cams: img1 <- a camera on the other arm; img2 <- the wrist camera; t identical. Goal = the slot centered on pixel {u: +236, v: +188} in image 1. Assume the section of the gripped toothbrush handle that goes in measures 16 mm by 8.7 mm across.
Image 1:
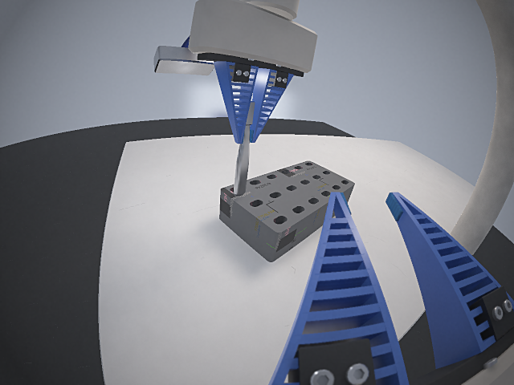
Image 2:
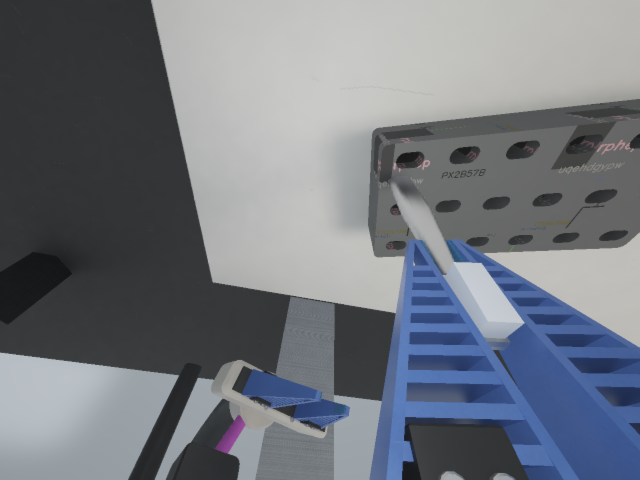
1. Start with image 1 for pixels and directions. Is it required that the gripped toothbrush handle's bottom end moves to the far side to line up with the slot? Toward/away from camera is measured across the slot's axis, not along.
yes
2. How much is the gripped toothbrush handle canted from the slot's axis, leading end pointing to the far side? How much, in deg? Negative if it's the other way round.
1
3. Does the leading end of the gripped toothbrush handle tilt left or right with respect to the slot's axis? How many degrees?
0 deg
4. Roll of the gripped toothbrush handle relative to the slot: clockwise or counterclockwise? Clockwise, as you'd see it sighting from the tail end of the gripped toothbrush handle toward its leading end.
clockwise
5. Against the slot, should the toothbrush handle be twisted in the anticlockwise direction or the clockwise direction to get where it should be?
anticlockwise
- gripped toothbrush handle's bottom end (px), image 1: (239,194)
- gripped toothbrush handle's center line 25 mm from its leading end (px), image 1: (241,176)
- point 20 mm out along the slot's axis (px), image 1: (237,175)
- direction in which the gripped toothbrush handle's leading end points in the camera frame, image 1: [-0.13, 0.84, 0.52]
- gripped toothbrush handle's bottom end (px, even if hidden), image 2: (399,179)
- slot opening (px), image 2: (410,160)
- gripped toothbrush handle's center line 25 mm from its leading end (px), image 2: (408,197)
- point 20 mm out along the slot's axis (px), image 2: (419,172)
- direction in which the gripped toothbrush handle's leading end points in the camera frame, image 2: [0.06, -0.65, 0.76]
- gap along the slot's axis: 0 mm
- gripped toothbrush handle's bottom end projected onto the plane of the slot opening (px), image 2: (399,179)
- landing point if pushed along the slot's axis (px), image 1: (239,194)
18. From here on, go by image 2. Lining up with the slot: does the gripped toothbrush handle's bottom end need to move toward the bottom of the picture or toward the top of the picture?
up
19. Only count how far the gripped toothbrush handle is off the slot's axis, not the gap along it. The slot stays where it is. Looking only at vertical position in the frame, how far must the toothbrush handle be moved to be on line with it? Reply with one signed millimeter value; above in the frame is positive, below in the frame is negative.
+13 mm
